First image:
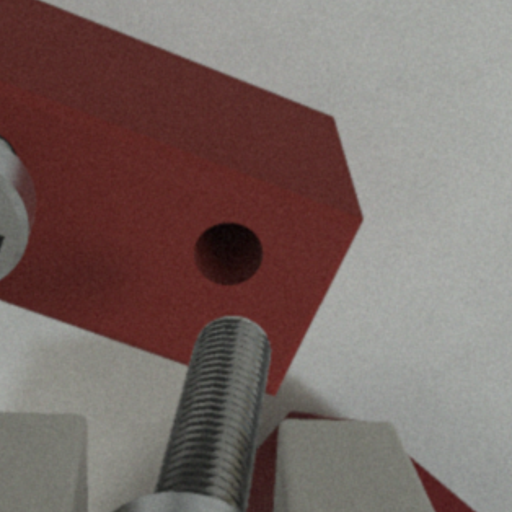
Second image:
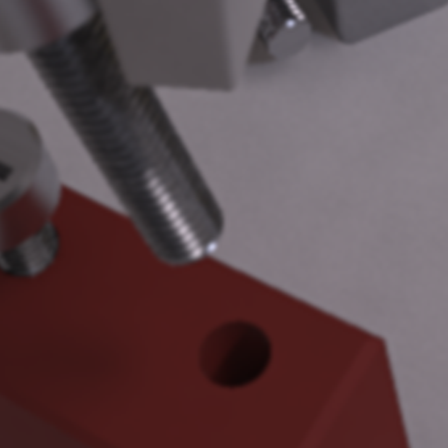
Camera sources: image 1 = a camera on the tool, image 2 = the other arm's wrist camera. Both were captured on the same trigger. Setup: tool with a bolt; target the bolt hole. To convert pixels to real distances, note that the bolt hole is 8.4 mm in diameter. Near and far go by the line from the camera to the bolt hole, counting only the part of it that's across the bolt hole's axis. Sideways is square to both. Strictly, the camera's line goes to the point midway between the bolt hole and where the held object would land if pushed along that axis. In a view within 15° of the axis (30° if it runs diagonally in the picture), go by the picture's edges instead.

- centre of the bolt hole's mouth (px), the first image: [228, 254]
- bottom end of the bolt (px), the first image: [233, 348]
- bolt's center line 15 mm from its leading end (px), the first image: [216, 426]
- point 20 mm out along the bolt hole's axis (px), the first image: [231, 333]
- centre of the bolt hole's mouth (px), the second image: [234, 354]
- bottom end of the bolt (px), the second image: [187, 231]
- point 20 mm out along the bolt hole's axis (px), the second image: [195, 261]
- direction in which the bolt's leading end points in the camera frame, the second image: [0.12, 0.52, 0.85]
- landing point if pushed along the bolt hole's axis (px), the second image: [236, 348]
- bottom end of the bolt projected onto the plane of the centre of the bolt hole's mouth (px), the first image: [228, 248]
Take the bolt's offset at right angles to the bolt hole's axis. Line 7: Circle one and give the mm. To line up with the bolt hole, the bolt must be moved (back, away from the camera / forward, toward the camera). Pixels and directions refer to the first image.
Back, away from the camera, 1 mm
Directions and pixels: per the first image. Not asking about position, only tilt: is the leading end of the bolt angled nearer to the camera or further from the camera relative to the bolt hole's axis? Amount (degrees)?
0.8° further
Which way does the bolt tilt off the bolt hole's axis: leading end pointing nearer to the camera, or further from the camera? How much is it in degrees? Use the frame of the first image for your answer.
0.8° further
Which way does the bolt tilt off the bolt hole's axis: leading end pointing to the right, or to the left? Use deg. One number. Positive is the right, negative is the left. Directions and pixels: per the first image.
7.2
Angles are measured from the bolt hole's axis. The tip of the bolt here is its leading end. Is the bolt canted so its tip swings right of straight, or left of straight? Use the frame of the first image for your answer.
Right
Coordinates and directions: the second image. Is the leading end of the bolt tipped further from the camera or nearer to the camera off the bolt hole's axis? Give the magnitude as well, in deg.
4.2° nearer
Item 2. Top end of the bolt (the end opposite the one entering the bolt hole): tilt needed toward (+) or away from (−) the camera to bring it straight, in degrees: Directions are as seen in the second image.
4.2°
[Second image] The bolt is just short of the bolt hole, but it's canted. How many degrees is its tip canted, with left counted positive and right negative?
-5.9°
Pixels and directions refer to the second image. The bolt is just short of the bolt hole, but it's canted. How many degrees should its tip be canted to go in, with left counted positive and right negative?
+5.9°
